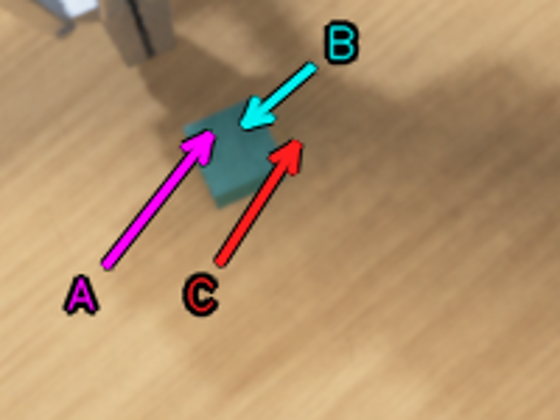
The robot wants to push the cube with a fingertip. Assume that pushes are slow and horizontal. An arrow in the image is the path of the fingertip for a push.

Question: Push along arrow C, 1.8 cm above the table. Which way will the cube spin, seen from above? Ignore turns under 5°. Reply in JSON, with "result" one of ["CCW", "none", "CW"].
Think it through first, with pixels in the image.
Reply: The push goes from (220, 261) to (295, 145).
In the image, it goes mostly up.
The center of mass is at (235, 154). Projected to the push's height, it's at (234, 150).
The push's line passes right of the center of mass.
Pushing up, right of the center of mass, turns it counterclockwise.
Answer: {"result": "CCW"}
